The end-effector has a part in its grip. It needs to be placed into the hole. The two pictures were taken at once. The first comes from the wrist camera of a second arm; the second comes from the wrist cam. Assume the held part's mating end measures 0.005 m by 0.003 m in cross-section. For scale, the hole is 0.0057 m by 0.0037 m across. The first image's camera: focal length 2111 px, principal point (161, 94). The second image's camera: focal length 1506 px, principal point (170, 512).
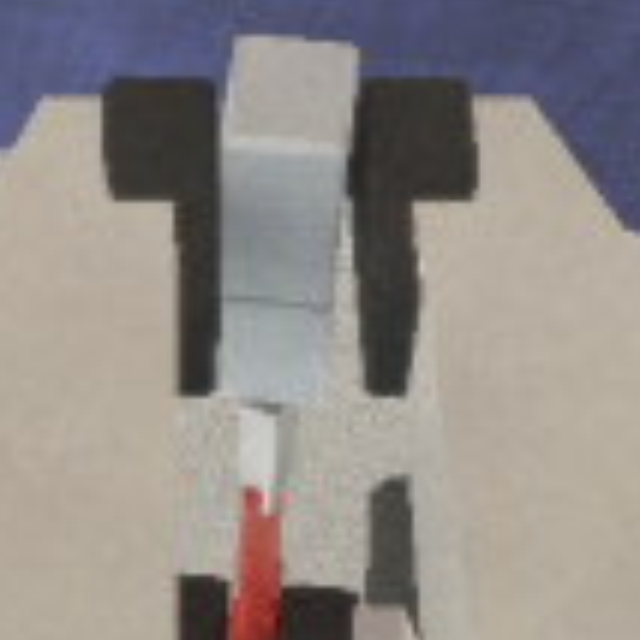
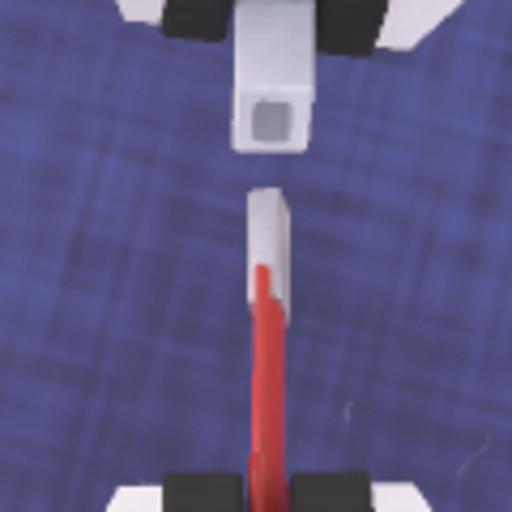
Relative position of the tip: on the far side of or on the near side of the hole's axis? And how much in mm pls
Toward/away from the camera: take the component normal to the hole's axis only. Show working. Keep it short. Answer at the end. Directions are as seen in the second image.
The second image: tip at (269, 204), hole at (272, 122)
The first image: tip at (271, 384), hole at (272, 348)
Let g be the gap along the axis, d the offset away from the second image's camera, and s the offset to the right in the second image
s ≈ -0.2 mm
In the second image it looks 7.4 mm out along the axis: 0.77 g + 0.64 d = 7.4
In the first image it looks 2.4 mm out along the axis: 0.62 g - 0.79 d + 0.06 s = 2.4
Solving: g = 7.4 mm, d = 2.7 mm
Answer: 2.7 mm to the far side

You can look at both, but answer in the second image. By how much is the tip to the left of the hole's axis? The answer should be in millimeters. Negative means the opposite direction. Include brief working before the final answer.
Tip at (269, 204), hole at (272, 122)
Gap along the axis ≈ 7.4 mm
Pushed straight in, it lands at (270, 140)
Its miss has a component of 1.7 px left
Scale that way ≈ 10.66 px/mm
Offset = 1.7 / 10.66 = 0.2 mm
Answer: 0.2

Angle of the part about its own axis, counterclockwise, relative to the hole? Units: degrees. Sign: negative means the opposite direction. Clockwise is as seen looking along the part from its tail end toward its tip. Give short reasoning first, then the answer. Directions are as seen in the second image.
Across its tip, its midline runs from (254, 206) to (285, 201)
Matched to the hole, that would run from (253, 204) to (286, 204)
So it's rolled about 17° counterclockwise
Answer: 17

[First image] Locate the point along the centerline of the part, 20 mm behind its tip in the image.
(259, 544)

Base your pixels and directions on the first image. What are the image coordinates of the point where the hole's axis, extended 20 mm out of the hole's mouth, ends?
(260, 520)

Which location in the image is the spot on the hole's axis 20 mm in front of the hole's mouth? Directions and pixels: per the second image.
(271, 303)

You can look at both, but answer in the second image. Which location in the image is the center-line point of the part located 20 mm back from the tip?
(268, 391)

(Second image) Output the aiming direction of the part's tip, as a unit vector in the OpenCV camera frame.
[0.03, -0.90, 0.43]

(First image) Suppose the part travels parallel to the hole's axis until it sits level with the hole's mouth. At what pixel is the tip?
(275, 316)
